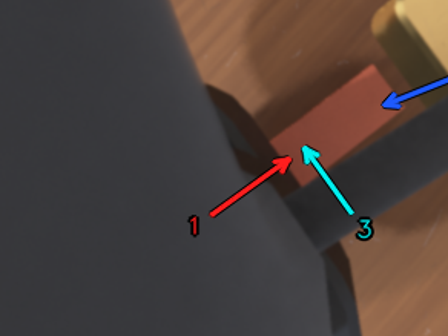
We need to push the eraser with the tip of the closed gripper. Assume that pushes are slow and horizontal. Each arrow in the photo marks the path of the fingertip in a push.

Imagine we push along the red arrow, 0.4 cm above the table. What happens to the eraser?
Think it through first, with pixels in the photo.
The push goes from (212, 214) to (288, 159).
In the photo, it goes mostly right.
The center of mass is at (335, 125).
The push's line passes through the center of mass.
Pushing right, through the center of mass, slides it with almost no turn.
Answer: It slides along with almost no turn.
